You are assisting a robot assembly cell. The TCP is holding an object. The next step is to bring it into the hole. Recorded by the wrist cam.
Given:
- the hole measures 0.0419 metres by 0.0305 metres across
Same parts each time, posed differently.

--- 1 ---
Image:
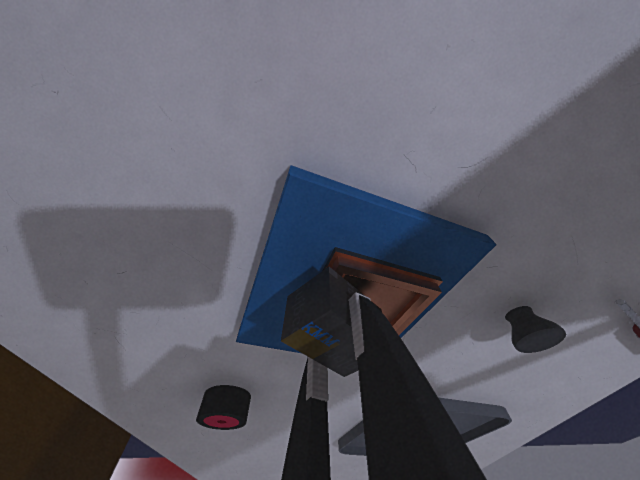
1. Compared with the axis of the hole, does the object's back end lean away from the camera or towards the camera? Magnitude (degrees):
towards, 3°
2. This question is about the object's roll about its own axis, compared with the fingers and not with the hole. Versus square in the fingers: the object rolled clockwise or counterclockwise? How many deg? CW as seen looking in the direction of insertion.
clockwise, 17°
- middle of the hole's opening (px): (371, 307)
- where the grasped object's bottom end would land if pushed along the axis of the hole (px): (335, 299)

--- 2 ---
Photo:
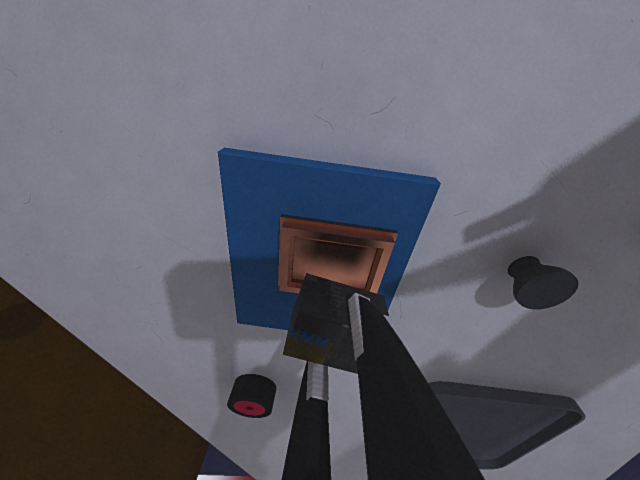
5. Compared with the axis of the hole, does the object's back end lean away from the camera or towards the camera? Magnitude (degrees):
towards, 4°
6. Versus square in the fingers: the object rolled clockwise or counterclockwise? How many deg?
counterclockwise, 12°
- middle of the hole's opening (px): (331, 269)
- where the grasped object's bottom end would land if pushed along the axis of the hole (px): (336, 280)

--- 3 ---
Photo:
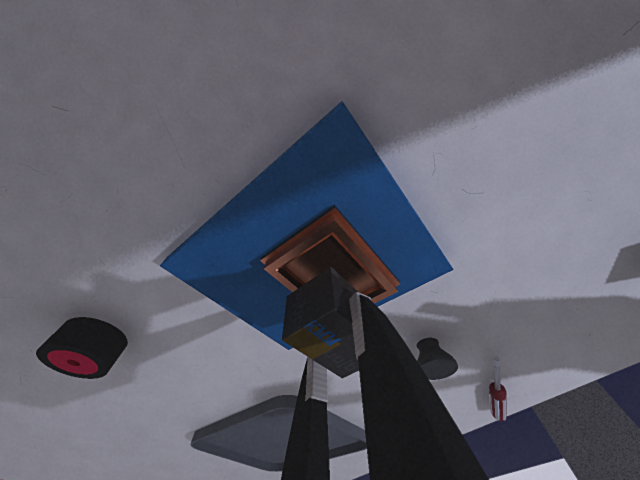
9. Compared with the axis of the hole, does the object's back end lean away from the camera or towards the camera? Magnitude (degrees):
towards, 2°
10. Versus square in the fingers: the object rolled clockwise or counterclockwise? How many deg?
clockwise, 20°
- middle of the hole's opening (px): (333, 280)
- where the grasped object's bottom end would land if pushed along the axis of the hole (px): (333, 290)

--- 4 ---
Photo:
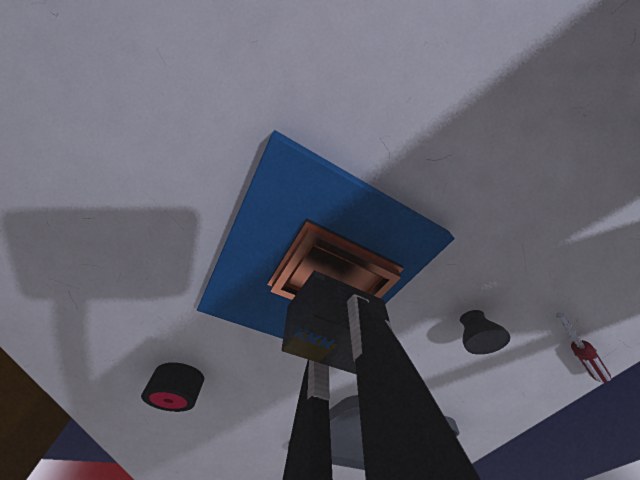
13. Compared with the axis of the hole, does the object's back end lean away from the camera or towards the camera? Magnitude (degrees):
0°
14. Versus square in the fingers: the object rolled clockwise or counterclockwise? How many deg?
0°
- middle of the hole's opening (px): (334, 284)
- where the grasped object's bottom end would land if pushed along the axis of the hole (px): (334, 284)

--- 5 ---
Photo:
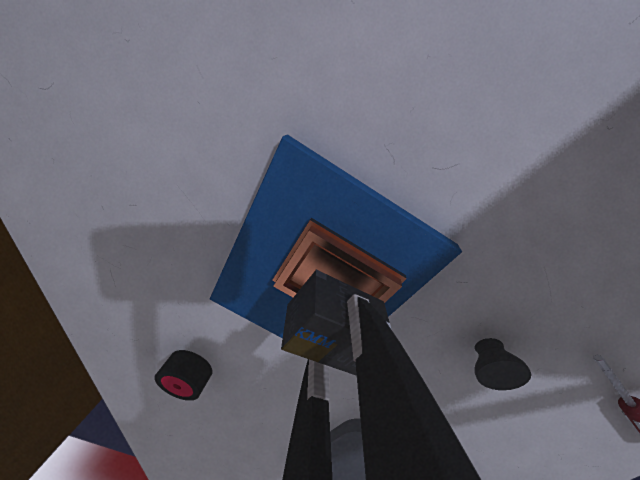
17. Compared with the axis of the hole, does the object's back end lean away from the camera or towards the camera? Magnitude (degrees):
away, 4°
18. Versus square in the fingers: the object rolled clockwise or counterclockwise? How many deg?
clockwise, 2°
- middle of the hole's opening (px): (333, 286)
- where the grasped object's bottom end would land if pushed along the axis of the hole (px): (338, 285)

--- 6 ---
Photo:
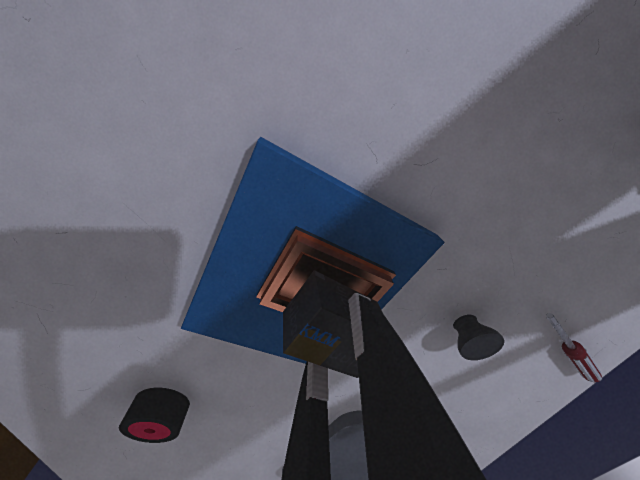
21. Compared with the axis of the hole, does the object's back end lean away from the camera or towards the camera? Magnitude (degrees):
towards, 4°
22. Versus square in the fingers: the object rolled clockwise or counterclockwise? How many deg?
clockwise, 6°
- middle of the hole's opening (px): (326, 294)
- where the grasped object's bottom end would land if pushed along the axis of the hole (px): (329, 296)

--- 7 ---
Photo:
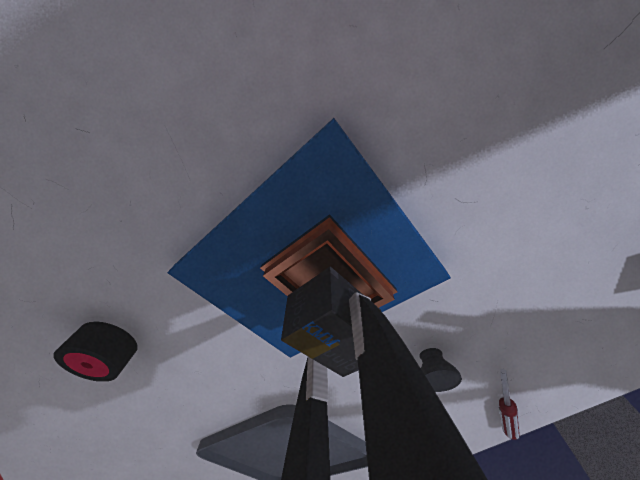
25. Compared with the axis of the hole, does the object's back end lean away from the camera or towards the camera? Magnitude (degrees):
away, 2°
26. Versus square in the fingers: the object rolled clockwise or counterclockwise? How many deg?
clockwise, 18°
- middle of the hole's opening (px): (330, 288)
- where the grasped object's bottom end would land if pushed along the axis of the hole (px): (335, 289)

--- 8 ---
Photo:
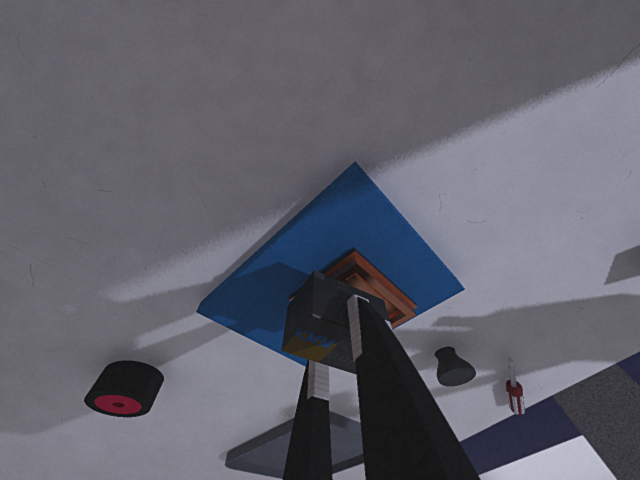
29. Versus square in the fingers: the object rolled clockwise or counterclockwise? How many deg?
0°
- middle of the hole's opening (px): (357, 311)
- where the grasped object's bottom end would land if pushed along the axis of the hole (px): (333, 291)
